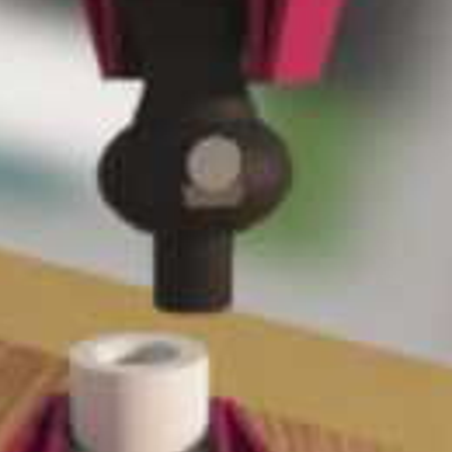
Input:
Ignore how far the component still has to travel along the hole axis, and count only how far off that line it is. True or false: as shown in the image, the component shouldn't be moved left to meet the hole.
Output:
False
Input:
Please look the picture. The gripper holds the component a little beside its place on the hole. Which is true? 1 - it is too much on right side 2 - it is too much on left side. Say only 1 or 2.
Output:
1
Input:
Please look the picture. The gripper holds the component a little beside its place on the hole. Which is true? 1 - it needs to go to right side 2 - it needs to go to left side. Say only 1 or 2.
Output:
2
